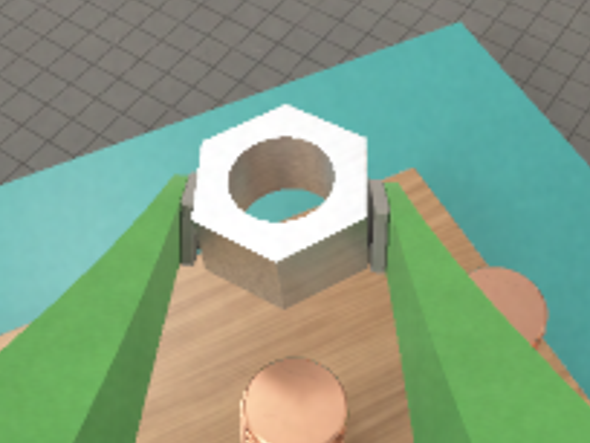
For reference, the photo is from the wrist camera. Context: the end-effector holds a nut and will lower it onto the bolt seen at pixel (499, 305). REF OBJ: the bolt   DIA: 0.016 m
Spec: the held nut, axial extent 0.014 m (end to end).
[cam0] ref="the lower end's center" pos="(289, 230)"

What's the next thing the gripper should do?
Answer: Swing the nut's back end 6° right and 2° away from the camera, pivoting on its lower end. Move the nut 0.0350 m right and 0.0033 m toward the camera. Then slide it straight on.
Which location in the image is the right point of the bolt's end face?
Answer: (545, 314)
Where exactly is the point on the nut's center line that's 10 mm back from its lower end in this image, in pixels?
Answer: (283, 192)
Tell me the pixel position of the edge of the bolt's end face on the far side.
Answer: (503, 268)
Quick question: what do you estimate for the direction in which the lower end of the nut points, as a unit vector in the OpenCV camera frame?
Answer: [0.07, 0.67, 0.74]
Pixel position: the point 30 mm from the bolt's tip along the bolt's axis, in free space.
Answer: (537, 188)
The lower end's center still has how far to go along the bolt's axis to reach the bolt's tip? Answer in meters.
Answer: 0.0049 m
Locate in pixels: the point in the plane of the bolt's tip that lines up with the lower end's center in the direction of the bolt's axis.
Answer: (288, 247)
